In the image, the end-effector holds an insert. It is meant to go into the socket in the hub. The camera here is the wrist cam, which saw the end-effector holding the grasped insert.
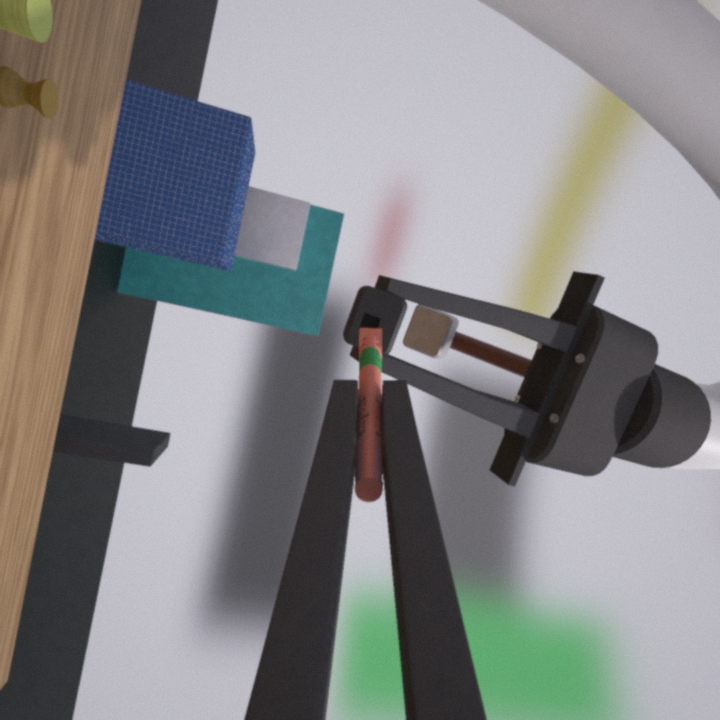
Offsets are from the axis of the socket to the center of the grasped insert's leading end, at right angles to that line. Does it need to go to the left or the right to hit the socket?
right
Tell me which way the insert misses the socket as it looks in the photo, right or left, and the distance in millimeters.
Left, 3.1 millimeters
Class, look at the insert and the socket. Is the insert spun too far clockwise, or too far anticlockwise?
anticlockwise
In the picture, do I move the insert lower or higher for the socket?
Move it lower in the picture.
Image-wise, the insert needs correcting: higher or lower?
Lower
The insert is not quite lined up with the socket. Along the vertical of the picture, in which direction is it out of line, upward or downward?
Upward
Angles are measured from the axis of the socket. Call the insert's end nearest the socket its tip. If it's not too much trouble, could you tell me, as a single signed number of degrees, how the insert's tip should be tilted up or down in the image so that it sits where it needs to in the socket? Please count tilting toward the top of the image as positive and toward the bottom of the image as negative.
-34°
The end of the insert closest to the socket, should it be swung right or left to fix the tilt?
It should be swung left.
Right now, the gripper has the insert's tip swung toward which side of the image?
Right
